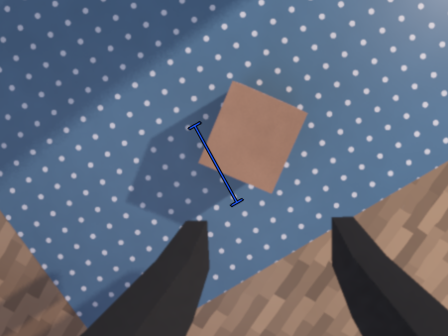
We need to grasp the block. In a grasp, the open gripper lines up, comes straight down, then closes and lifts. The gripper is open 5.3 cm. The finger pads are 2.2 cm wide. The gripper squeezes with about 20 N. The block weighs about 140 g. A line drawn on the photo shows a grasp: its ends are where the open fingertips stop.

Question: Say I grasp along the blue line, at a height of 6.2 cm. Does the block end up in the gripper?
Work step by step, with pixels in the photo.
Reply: Open fingertips: [194, 125] and [236, 202]
Way in: clear.
Between the pads: nothing. They close 0.4 cm short of it.
Answer: No.
